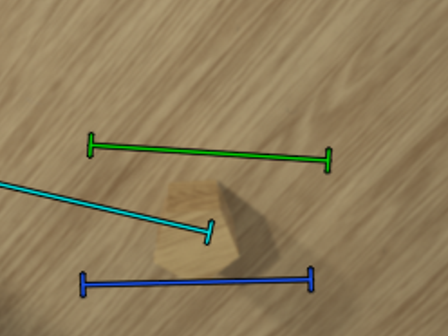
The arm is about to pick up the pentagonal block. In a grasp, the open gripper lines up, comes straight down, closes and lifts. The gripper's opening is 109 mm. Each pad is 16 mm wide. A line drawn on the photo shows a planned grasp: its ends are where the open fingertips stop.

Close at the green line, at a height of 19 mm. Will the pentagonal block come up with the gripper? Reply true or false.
false
